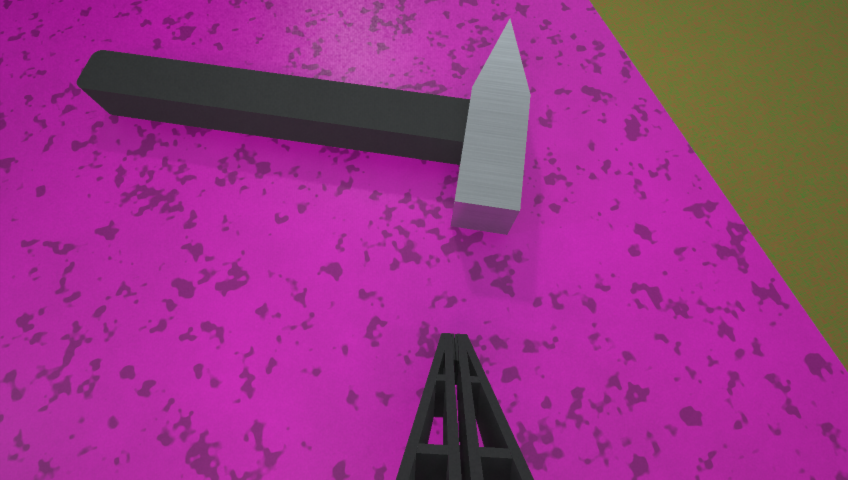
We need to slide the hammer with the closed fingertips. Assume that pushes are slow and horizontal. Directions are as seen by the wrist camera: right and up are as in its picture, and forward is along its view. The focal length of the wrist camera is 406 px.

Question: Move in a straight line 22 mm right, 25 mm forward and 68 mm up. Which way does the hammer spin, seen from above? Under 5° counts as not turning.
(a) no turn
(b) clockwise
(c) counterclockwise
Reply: c

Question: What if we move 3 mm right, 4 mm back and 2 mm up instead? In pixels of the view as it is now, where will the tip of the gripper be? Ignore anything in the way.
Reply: (462, 343)
